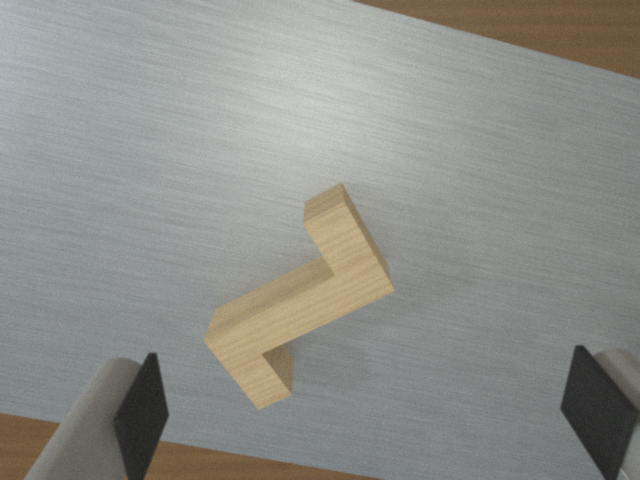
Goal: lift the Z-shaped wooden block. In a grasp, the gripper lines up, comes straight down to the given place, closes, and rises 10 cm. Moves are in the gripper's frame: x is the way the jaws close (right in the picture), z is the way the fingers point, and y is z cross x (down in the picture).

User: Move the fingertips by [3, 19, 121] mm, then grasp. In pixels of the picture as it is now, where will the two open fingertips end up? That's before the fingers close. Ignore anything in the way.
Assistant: [252, 245] and [447, 241]

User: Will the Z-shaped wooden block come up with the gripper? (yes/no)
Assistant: yes

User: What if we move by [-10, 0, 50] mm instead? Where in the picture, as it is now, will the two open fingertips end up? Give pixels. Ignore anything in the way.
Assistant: [180, 283] and [466, 278]

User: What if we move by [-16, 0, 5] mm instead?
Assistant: [107, 371] and [493, 364]

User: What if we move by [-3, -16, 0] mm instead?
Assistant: [142, 330] and [568, 322]
